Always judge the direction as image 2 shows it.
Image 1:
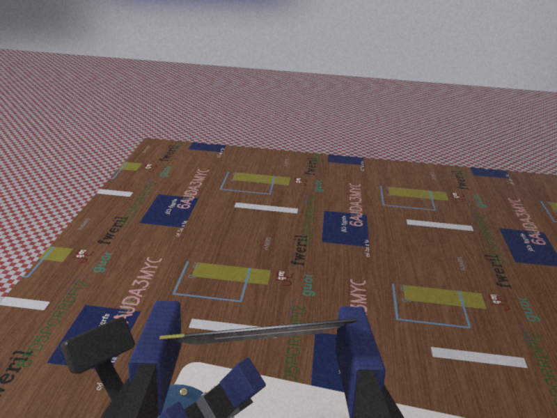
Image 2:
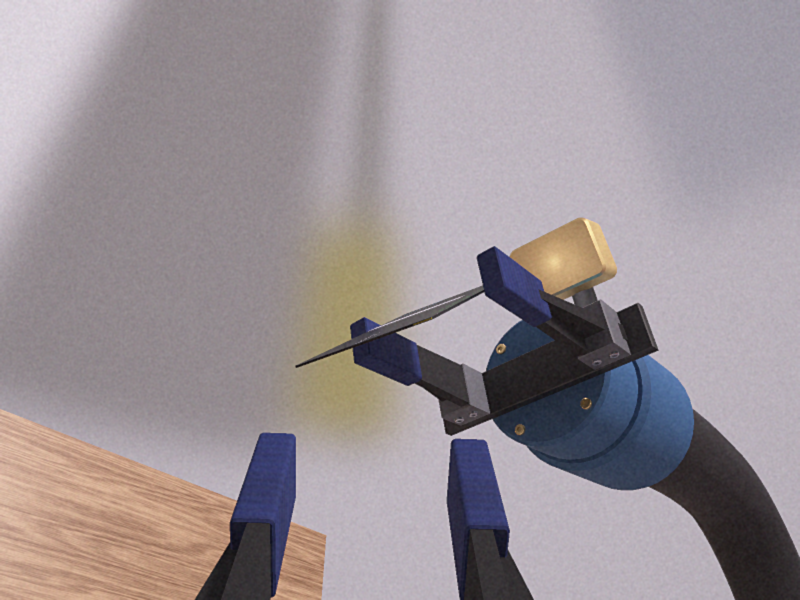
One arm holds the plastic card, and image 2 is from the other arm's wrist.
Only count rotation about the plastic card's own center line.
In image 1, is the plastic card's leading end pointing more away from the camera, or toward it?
away
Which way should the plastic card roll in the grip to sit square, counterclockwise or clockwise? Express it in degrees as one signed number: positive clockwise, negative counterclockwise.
-7
